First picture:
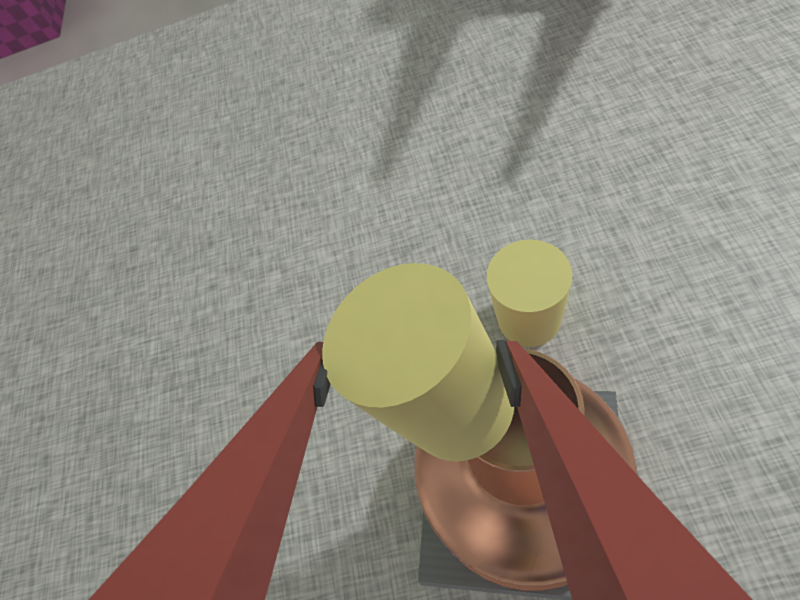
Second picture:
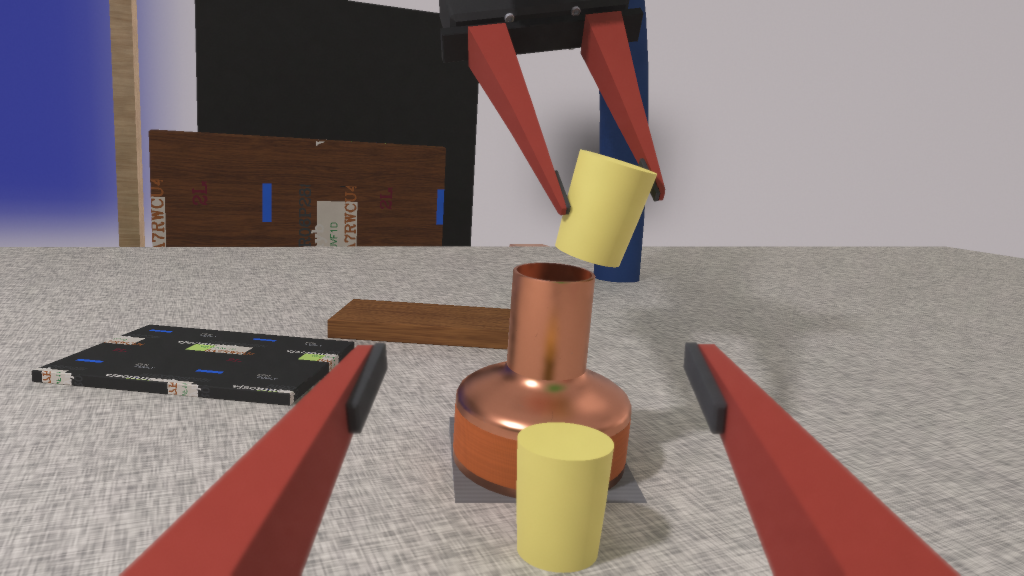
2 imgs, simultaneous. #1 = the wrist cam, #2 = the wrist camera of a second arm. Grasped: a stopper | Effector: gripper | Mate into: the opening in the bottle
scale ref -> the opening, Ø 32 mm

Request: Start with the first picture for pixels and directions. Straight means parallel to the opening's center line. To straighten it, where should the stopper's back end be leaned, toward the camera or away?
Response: It should be leaned toward the camera.
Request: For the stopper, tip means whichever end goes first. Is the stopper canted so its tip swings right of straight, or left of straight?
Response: Right
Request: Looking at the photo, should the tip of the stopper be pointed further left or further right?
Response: It should be pointed further left.
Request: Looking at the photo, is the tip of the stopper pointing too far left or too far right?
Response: It's pointing too far right.
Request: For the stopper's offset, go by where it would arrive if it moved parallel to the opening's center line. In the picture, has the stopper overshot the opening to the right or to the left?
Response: It has overshot to the left.
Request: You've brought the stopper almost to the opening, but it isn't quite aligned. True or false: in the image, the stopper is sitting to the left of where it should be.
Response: True
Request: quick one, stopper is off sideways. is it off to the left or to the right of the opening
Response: to the left
